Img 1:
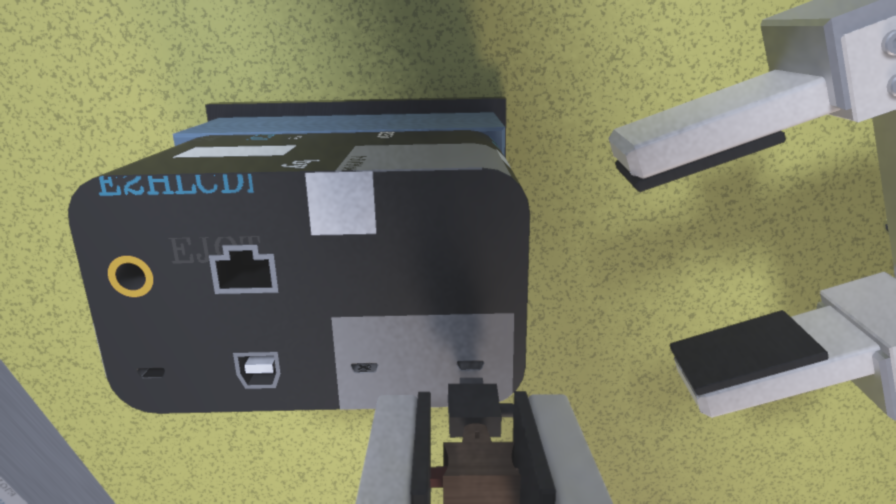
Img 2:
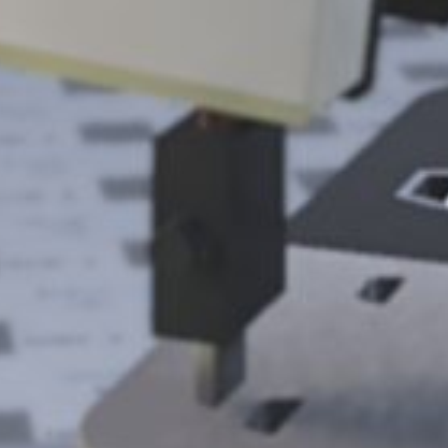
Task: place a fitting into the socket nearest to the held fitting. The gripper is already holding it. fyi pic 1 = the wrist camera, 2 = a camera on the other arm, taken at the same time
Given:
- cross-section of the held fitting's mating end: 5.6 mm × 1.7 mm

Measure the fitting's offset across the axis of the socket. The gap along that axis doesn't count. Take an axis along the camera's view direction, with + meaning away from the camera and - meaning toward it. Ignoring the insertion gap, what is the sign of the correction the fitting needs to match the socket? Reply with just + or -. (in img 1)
-
